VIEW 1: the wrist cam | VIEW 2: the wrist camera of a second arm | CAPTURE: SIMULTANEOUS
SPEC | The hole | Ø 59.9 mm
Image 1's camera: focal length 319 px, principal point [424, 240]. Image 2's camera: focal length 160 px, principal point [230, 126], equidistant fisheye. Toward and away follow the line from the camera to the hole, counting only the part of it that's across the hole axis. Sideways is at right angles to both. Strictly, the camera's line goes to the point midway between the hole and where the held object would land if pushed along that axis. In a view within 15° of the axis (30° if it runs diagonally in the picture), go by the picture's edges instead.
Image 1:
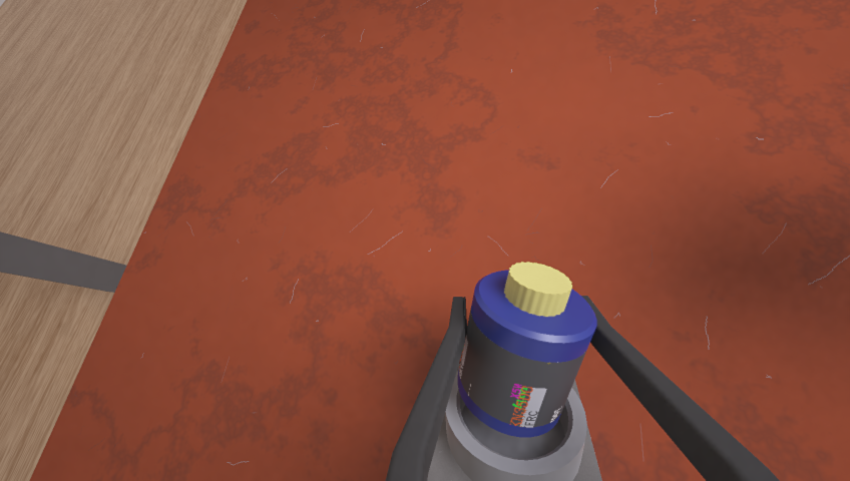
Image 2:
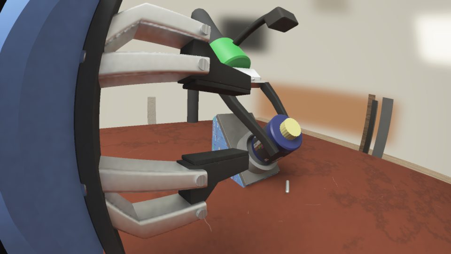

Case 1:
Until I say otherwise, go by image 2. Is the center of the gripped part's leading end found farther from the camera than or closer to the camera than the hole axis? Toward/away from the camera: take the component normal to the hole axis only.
Farther
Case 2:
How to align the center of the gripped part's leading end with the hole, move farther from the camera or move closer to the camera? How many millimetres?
Closer, 2.4 mm
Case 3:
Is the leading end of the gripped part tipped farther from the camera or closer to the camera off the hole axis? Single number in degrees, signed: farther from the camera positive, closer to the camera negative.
10
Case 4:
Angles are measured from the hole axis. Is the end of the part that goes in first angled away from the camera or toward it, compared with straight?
away
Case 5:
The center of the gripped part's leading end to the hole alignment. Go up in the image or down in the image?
Up
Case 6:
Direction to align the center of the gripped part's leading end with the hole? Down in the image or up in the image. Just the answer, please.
Up
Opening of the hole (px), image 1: [512, 402]
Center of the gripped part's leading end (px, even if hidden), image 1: [507, 390]
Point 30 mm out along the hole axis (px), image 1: [514, 363]
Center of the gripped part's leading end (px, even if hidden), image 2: [266, 148]
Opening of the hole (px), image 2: [262, 149]
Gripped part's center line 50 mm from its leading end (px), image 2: [282, 135]
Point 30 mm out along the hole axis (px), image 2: [272, 141]
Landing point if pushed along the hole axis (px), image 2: [263, 149]
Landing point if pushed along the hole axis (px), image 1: [506, 399]
